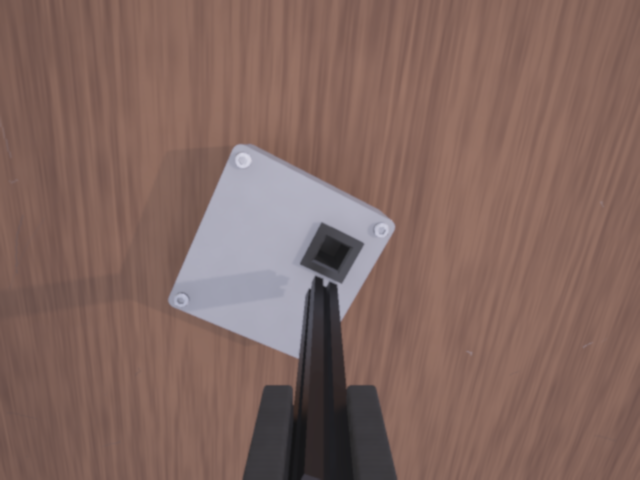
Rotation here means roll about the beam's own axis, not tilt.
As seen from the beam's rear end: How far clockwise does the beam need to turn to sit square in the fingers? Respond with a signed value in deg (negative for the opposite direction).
-24
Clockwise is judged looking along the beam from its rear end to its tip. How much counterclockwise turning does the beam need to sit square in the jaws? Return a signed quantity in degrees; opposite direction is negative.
24
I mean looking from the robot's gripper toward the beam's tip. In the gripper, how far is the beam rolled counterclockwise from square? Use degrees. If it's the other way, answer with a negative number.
-24
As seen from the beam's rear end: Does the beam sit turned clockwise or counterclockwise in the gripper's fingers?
clockwise
